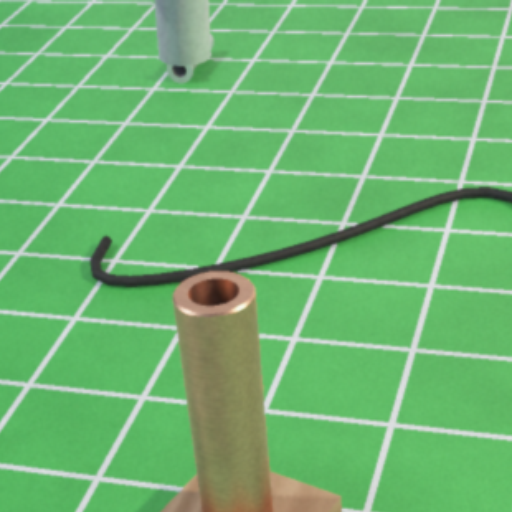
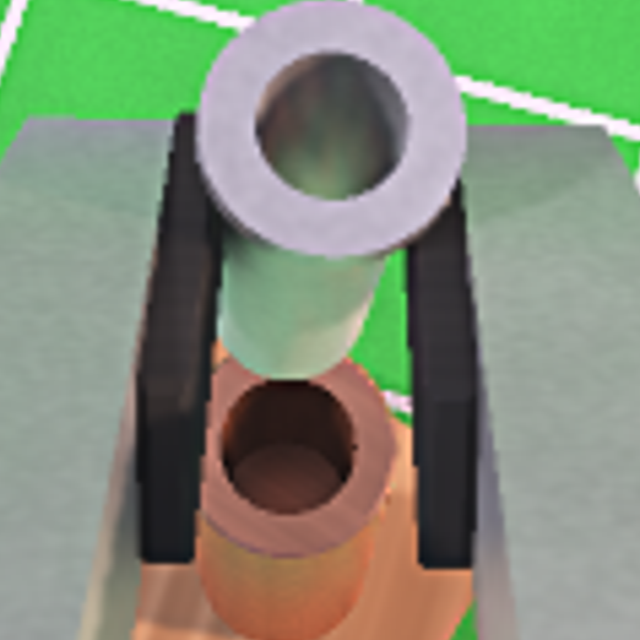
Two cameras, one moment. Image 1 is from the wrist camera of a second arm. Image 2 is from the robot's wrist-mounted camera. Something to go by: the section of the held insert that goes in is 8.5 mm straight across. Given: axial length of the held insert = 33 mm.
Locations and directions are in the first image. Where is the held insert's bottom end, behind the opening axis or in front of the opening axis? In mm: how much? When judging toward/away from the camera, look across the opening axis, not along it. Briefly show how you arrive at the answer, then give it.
Tip at (184, 55), opening at (213, 292)
Gap along the axis ≈ 44.8 mm
Pushed straight in, it lands at (211, 293)
Its miss has a component of 0.8 px toward the viewer
Scale that way ≈ 2.77 px/mm
Offset = 0.8 / 2.77 = 0.3 mm
So: 0.3 mm in front

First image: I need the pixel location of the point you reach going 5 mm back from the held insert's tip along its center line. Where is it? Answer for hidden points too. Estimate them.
(182, 24)

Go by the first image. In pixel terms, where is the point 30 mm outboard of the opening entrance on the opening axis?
(197, 141)

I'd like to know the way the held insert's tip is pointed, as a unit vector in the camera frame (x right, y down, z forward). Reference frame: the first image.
[0.03, 0.74, 0.67]

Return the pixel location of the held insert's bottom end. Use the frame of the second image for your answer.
(287, 303)

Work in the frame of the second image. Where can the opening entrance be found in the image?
(287, 445)

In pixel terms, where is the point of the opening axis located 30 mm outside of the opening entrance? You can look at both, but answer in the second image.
(292, 355)

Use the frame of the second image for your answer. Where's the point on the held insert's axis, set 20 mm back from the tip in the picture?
(311, 207)

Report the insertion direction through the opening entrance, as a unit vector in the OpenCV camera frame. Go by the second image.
[0.00, 0.38, 0.92]

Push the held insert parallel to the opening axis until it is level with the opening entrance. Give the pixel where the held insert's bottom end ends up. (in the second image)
(282, 449)
